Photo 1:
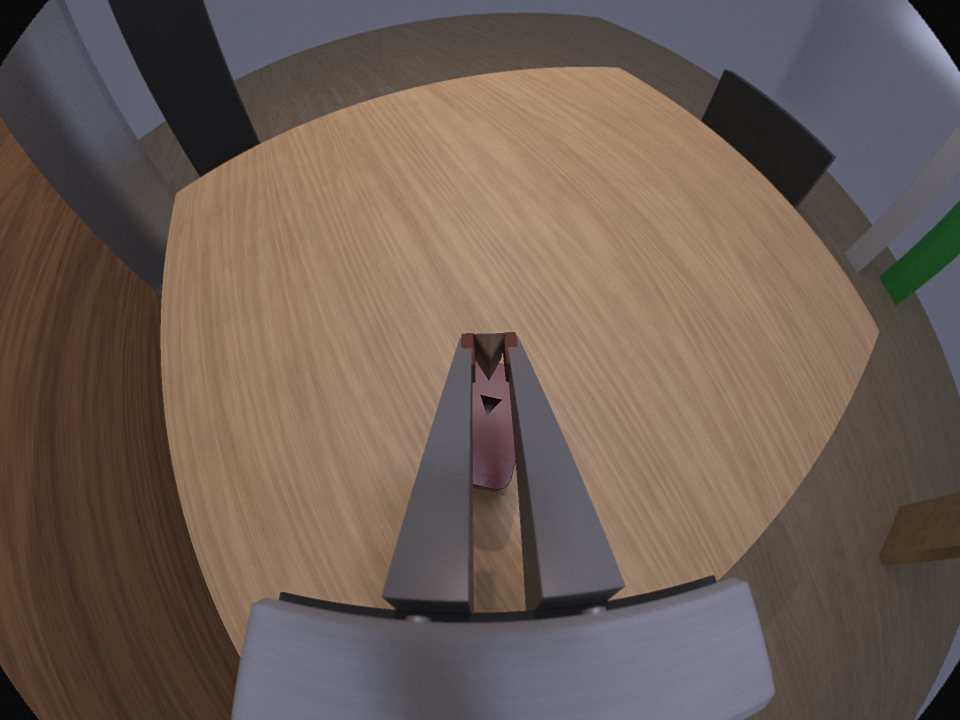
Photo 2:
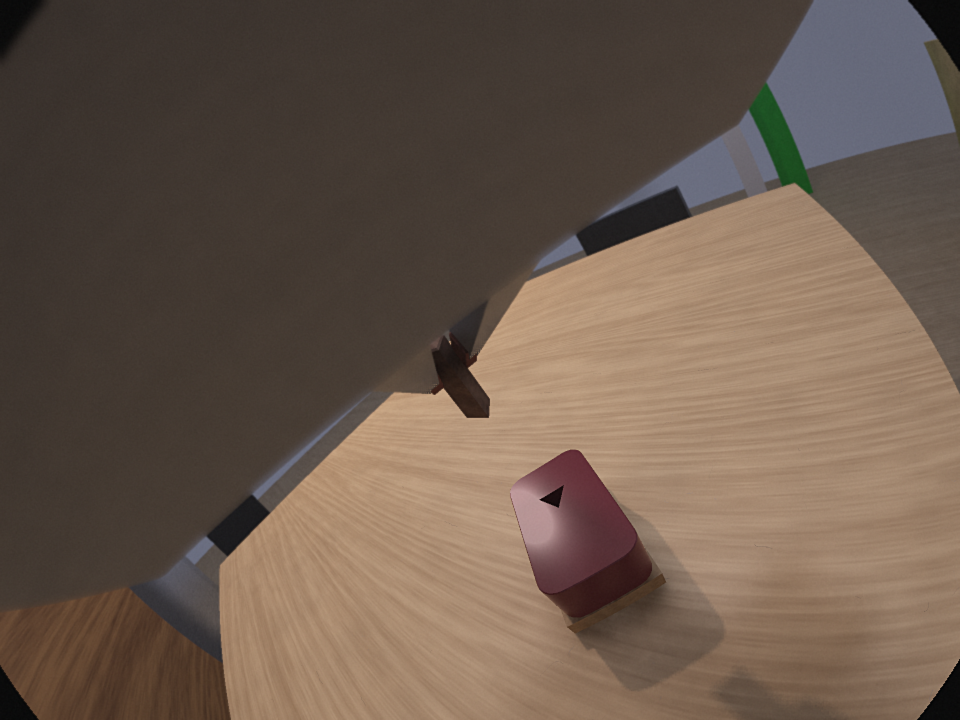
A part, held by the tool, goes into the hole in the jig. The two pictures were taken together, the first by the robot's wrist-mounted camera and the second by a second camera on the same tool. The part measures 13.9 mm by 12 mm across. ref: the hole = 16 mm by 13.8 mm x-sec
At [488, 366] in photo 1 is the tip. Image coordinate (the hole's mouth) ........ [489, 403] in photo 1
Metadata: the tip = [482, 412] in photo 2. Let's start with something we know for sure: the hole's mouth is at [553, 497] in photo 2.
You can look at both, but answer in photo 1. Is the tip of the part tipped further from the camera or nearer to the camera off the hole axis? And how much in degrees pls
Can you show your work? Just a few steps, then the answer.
Tip at [488, 366]
30 mm back along its center line: [489, 348]
If it were straight, that would be at [491, 341]
The difference has a component of 7.6 px nearer to the camera
At about 2.04 px/mm, that's 7.6 / 2.04 = 3.7 mm
Its top leans asin(3.7 / 30) = 7° that way, so its tip points further from the camera
So: further, 7 degrees
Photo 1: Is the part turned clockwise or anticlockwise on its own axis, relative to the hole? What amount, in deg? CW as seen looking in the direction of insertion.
anticlockwise, 15 degrees
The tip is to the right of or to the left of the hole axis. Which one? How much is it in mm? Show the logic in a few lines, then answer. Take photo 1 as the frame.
Tip at [488, 366], hole at [489, 403]
Gap along the axis ≈ 64.5 mm
Pushed straight in, it lands at [484, 401]
Its miss has a component of 5.9 px to the left
Scale that way ≈ 1.44 px/mm
Offset = 5.9 / 1.44 = 4.1 mm
So: left, 4.1 mm
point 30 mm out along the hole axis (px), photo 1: [492, 389]
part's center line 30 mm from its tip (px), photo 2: [445, 362]
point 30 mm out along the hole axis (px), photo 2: [527, 460]
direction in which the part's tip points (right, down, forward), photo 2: [0.52, 0.75, 0.41]
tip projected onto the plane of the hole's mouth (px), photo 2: [546, 500]
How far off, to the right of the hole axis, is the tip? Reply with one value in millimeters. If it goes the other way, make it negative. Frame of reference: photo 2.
-4.1
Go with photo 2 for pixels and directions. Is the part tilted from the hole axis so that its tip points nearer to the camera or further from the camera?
further
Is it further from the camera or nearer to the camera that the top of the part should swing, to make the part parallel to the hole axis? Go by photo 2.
further
